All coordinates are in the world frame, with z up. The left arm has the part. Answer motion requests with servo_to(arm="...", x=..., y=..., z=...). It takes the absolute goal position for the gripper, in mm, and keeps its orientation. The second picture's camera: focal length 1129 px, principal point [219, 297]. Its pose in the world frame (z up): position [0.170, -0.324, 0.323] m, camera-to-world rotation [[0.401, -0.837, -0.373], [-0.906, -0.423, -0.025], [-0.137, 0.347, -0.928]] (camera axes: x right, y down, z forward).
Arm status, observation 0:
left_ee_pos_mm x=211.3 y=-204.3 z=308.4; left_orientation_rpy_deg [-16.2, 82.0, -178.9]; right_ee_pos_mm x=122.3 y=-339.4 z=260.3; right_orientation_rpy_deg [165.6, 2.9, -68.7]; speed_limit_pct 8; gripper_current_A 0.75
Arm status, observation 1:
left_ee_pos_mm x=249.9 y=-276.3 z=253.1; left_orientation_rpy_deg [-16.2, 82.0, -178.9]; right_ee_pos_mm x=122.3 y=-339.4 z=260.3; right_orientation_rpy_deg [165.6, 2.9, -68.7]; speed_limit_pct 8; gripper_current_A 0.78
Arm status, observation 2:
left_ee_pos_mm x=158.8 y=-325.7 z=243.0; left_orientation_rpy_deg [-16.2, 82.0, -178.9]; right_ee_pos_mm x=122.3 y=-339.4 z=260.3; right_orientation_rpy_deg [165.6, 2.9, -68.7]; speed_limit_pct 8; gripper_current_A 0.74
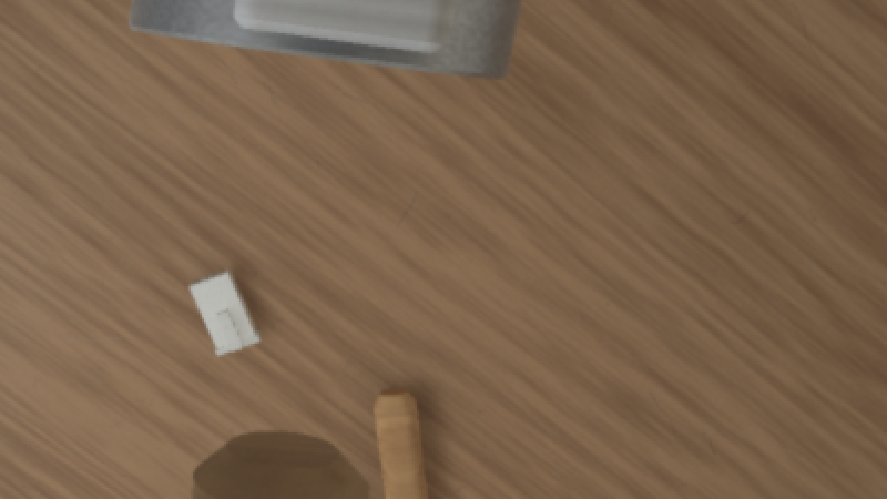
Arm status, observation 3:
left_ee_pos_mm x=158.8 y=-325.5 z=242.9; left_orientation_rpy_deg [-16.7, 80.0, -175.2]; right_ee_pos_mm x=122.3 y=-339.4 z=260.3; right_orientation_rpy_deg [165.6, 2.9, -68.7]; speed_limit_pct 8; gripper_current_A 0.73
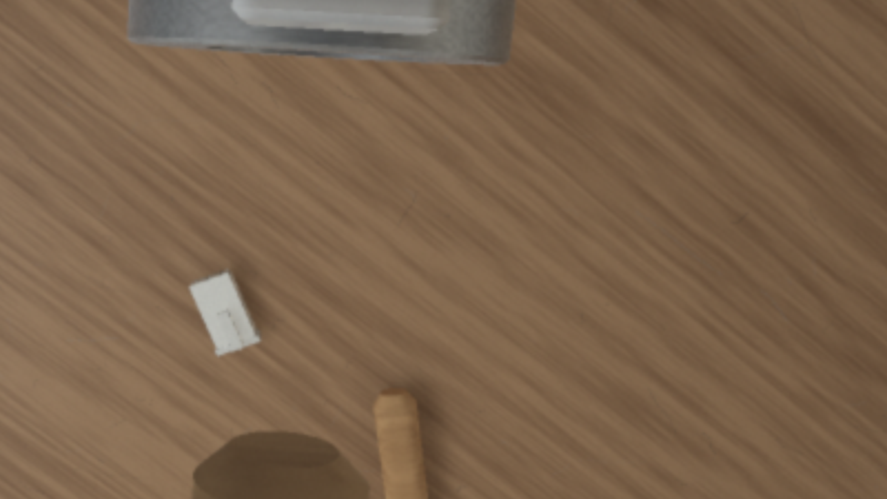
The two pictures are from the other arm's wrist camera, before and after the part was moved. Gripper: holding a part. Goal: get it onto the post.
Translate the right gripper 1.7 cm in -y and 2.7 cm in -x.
servo_to(arm="right", x=95.3, y=-356.4, z=260.3)
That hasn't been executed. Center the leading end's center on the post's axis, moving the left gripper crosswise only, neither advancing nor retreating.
servo_to(arm="left", x=161.4, y=-325.0, z=258.1)
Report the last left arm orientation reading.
[-16.7, 80.0, -175.2]
